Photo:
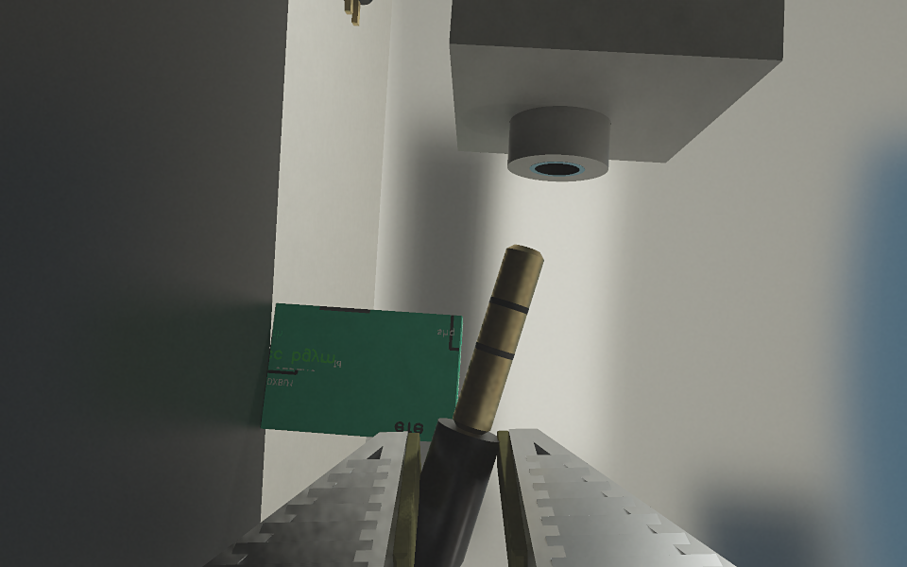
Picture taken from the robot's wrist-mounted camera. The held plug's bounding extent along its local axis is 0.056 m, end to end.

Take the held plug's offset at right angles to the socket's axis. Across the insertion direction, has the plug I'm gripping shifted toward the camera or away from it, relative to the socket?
It has shifted away from the camera.
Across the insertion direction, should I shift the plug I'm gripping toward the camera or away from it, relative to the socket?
I should shift it toward the camera.
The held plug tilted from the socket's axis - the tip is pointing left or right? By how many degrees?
14 degrees right
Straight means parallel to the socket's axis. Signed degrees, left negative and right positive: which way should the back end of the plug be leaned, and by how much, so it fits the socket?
+14°
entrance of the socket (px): (557, 169)
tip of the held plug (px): (527, 248)
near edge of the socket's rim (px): (557, 163)
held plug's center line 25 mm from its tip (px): (479, 399)
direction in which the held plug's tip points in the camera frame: [0.31, -0.95, 0.04]
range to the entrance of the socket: 9.9 cm
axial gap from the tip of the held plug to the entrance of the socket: 12.5 mm
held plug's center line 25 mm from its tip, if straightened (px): (517, 407)
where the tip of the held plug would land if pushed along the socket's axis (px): (531, 172)
